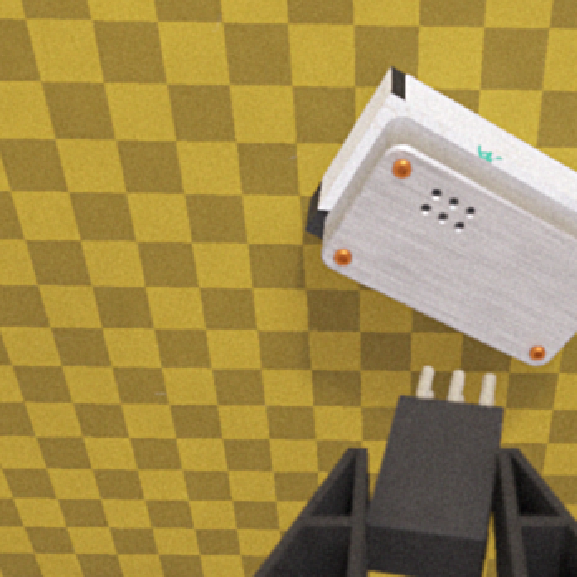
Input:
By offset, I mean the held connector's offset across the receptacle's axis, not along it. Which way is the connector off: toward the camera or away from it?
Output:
Toward the camera, 20.4 mm.

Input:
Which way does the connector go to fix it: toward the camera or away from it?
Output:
Away from the camera, 20.4 mm.

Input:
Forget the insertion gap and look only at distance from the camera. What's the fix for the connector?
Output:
Move it away from the camera.

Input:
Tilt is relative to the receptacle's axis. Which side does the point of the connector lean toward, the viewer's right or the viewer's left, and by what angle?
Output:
The viewer's right, 10°

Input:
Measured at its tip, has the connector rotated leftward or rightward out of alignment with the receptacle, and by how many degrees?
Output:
Rightward, 10°

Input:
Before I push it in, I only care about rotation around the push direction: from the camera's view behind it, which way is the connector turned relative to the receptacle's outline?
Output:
Counterclockwise

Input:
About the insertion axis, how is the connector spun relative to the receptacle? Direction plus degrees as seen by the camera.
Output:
CCW 31°

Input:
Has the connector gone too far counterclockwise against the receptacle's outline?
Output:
Yes
